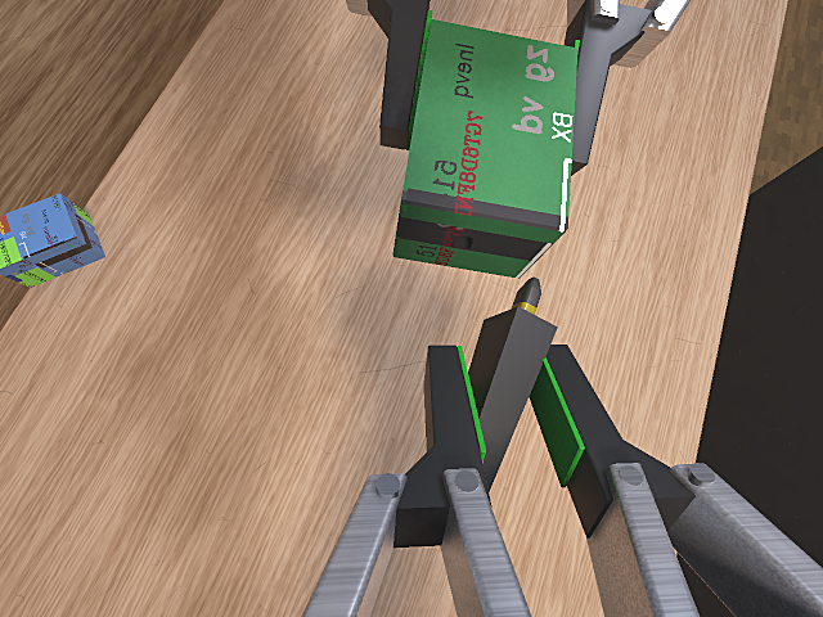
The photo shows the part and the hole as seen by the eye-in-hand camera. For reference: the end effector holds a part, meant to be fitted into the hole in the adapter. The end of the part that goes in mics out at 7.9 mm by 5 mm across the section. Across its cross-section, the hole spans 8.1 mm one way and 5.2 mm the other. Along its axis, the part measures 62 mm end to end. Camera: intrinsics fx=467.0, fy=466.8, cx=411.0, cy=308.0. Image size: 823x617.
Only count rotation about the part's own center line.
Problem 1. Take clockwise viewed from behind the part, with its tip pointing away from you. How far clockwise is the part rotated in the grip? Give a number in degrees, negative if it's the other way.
12
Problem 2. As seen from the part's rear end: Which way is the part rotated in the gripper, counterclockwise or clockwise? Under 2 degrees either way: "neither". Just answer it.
Clockwise
